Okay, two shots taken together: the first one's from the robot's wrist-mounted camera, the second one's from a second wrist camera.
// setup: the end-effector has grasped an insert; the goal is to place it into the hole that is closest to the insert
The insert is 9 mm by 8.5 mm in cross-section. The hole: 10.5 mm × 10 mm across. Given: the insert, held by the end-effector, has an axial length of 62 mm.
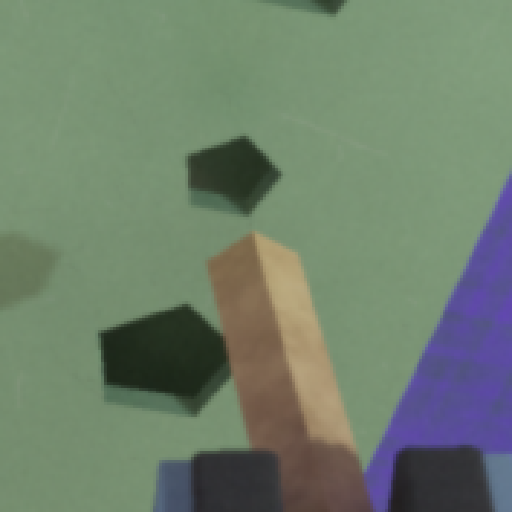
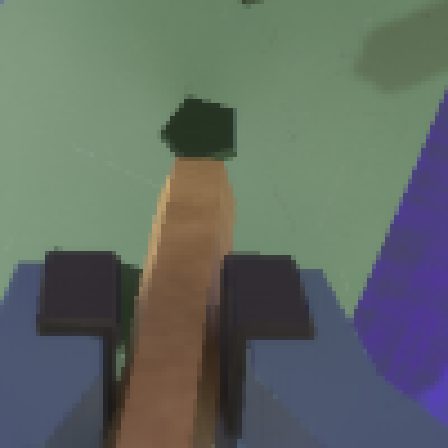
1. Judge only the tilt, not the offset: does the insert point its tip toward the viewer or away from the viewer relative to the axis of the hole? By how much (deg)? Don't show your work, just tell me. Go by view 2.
Away, 2°

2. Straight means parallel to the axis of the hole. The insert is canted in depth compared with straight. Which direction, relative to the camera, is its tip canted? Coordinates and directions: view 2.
Away from the camera

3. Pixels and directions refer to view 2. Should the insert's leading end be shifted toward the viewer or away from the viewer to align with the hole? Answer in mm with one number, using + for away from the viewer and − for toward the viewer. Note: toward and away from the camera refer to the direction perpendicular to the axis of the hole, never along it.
0

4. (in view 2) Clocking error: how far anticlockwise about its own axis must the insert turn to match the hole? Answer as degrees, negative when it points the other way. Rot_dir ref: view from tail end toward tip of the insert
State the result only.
-15

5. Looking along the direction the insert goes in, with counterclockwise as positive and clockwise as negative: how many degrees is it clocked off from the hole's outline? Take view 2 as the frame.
15°

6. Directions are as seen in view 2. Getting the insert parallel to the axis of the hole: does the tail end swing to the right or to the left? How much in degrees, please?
Right, 5°

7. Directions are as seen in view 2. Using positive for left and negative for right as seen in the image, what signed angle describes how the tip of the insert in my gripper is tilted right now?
-5°
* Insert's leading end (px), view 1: (250, 266)
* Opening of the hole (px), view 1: (230, 177)
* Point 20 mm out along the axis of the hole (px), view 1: (244, 300)
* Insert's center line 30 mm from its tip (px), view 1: (310, 493)
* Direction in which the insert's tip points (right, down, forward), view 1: [-0.12, -0.69, 0.71]
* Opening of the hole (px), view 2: (201, 134)
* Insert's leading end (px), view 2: (198, 188)
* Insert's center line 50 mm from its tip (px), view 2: (160, 429)
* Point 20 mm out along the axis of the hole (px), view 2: (207, 202)
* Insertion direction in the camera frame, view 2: [0.01, -0.39, 0.92]
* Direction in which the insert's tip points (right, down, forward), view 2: [0.10, -0.36, 0.93]
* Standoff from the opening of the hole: 15 mm
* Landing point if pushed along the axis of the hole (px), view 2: (194, 136)
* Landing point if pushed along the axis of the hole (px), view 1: (239, 174)
